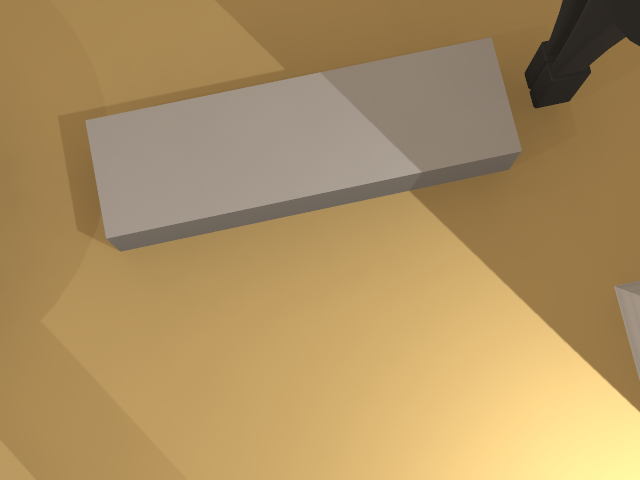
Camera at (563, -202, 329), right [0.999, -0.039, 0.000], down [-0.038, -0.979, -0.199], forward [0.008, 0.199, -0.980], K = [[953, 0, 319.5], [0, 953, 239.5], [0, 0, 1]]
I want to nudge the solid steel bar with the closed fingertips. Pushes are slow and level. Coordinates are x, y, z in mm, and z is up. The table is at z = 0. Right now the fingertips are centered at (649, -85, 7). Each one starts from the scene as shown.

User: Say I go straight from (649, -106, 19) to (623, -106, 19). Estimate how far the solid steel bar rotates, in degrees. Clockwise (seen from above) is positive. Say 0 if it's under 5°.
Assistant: 0

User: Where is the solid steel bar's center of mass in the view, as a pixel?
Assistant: (303, 145)

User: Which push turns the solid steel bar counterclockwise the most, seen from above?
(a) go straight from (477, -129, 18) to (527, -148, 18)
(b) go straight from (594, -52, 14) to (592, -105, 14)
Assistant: (a)

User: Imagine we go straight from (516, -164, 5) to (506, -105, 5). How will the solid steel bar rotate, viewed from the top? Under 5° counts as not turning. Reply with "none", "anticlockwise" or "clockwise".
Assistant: clockwise
